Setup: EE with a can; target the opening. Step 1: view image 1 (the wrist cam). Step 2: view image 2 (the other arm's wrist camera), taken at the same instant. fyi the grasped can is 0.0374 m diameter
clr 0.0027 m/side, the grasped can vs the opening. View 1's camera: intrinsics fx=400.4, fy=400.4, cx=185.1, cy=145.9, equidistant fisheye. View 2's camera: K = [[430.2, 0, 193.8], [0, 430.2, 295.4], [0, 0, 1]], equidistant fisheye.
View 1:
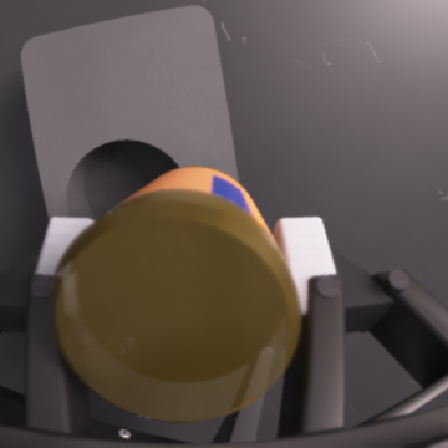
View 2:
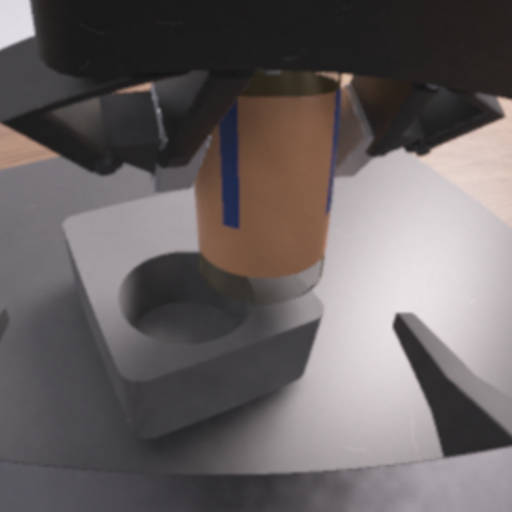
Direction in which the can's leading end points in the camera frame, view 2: [0.07, 0.77, 0.64]
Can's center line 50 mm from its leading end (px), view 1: [182, 281]
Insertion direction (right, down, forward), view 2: [-0.01, 0.73, 0.68]
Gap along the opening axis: 8 mm
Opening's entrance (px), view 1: [127, 204]

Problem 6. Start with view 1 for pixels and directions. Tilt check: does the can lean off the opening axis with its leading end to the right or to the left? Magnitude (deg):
Right, 4°

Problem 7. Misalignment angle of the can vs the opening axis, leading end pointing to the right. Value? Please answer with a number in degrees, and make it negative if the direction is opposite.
4
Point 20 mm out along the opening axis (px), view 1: [116, 220]
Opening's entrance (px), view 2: [186, 292]
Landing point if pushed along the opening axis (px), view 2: [258, 288]
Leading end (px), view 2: [261, 268]
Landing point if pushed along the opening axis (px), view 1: [195, 217]

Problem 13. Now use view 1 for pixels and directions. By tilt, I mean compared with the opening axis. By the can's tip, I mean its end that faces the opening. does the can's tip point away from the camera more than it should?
yes

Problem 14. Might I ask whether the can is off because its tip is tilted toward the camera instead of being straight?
No
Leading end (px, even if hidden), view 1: [196, 224]

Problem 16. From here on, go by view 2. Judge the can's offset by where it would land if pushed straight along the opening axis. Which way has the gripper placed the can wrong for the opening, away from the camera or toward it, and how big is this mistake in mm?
Away from the camera, 4 mm.
